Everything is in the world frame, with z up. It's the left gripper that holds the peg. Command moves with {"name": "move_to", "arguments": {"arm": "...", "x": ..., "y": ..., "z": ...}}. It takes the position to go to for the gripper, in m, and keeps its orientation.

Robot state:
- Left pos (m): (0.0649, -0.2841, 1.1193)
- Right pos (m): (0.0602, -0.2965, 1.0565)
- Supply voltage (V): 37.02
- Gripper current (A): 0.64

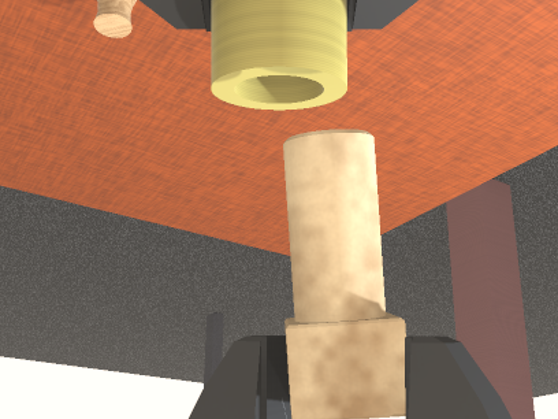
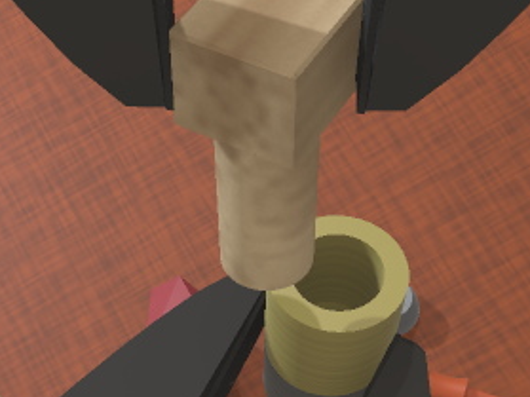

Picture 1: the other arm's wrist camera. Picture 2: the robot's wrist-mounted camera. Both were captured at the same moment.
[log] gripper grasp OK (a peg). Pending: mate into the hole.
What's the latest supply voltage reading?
37.02 V
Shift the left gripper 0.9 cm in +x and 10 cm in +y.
{"name": "move_to", "arguments": {"arm": "left", "x": 0.0739, "y": -0.1841, "z": 1.1193}}
